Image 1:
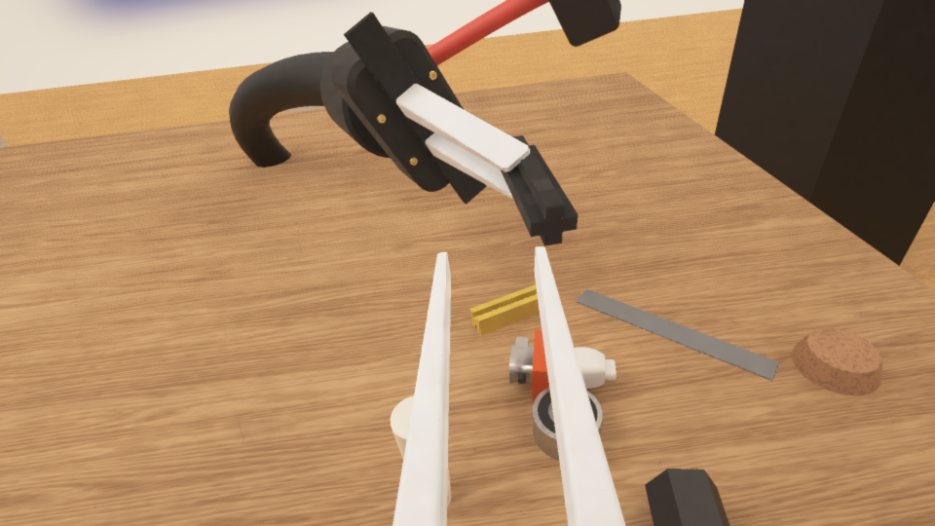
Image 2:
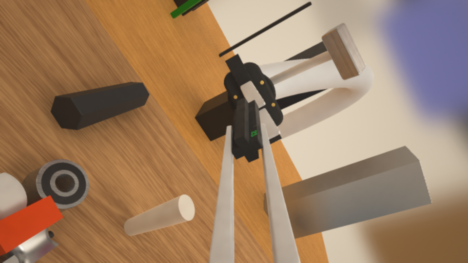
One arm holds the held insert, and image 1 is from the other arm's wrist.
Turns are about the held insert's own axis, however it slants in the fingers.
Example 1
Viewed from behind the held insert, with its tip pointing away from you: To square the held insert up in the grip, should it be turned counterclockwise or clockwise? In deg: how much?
Clockwise, 25 degrees
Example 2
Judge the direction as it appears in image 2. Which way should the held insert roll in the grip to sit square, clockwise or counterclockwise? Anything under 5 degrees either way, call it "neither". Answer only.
Clockwise
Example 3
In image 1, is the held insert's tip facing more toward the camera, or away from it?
Toward
